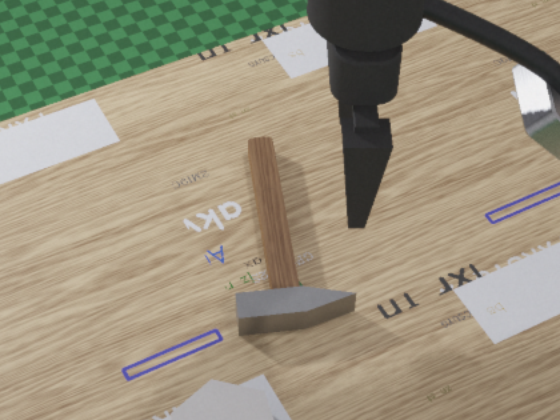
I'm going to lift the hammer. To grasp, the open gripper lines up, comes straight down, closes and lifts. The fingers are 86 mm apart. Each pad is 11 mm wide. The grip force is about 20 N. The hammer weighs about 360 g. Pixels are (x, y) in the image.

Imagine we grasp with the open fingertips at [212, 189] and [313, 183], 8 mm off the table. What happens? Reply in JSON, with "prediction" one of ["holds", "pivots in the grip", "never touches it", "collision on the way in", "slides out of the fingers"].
{"prediction": "pivots in the grip"}
